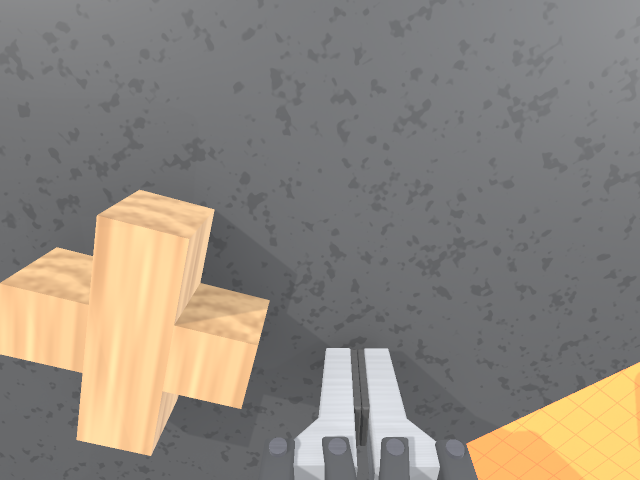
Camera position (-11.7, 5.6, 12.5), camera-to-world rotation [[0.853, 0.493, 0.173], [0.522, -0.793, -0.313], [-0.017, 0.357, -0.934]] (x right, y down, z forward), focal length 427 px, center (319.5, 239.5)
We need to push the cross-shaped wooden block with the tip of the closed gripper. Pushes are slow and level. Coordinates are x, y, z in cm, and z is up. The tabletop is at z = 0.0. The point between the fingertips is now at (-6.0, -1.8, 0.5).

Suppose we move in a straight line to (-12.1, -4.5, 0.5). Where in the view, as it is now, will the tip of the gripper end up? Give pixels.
(159, 344)

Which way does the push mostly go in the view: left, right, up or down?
left

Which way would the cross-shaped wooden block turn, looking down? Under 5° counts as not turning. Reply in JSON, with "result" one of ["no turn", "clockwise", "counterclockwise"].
{"result": "clockwise"}

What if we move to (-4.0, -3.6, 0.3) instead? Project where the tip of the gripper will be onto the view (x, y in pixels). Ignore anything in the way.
(375, 422)

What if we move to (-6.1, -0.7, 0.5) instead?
(369, 343)

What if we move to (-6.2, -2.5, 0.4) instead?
(339, 377)

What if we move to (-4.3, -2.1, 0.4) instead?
(391, 393)
